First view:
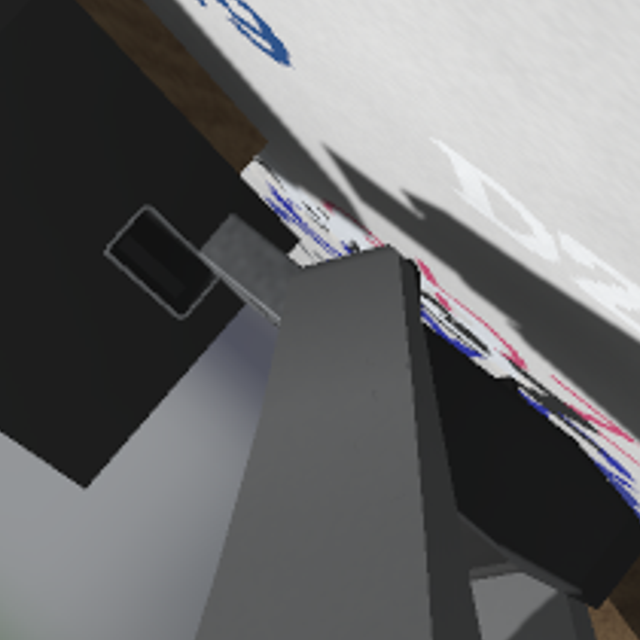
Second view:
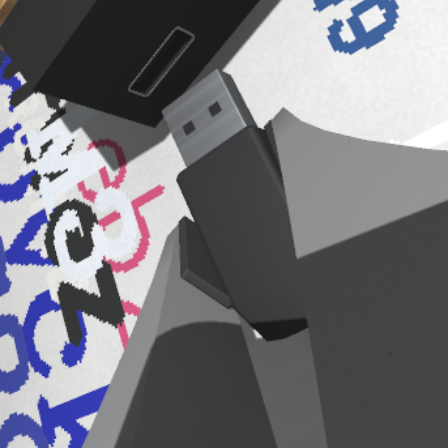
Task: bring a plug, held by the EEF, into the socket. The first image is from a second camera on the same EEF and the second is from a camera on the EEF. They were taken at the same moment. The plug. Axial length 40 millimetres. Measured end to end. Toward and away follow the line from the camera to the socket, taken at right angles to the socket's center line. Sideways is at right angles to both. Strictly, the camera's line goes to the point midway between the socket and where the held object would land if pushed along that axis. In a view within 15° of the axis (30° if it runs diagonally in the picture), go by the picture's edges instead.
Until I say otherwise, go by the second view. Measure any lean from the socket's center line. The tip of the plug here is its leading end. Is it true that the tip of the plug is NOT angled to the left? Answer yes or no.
yes
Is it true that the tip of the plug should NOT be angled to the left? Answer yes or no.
no
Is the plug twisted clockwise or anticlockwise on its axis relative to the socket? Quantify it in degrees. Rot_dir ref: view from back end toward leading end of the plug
0 deg
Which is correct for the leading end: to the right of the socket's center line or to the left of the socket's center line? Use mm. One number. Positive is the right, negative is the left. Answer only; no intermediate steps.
+1
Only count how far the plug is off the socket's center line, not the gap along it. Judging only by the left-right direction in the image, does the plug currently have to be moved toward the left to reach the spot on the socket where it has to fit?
Yes
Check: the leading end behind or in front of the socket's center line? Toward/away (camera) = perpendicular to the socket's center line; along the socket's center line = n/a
behind
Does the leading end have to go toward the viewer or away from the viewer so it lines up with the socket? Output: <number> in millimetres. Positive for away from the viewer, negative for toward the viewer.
-4
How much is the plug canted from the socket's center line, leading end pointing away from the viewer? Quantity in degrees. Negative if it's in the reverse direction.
-5
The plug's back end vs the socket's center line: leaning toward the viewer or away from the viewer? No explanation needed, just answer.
away
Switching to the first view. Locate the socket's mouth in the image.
(164, 263)
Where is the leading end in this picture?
(237, 256)
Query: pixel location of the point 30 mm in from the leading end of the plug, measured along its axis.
(510, 478)
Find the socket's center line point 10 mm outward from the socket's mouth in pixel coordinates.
(229, 319)
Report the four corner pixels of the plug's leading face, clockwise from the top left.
(231, 210), (275, 260), (242, 299), (195, 252)
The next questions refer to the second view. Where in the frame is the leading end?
(195, 92)
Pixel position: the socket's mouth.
(161, 63)
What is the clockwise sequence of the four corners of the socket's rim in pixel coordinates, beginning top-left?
(176, 27), (194, 37), (147, 95), (128, 89)
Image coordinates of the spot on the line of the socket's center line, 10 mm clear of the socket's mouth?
(196, 101)
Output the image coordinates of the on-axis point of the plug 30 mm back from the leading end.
(276, 260)
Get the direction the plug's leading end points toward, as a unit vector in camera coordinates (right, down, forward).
[-0.35, -0.84, 0.42]
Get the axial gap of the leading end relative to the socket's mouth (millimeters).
6 mm
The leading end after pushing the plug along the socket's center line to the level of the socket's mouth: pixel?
(175, 71)
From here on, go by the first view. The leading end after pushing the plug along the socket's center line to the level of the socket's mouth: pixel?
(200, 226)
